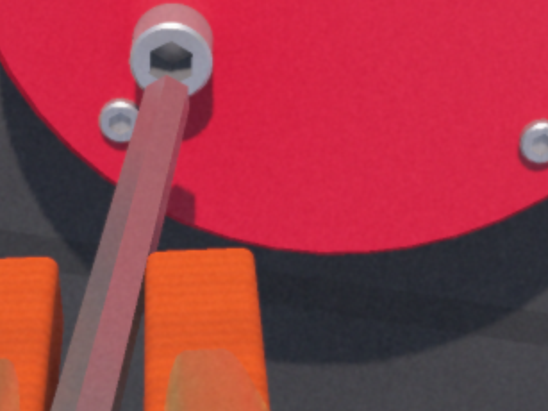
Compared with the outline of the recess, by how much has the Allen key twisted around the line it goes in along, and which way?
Anticlockwise, 4.6°.

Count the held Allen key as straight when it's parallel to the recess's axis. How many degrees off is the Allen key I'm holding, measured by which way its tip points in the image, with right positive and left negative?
3.9°
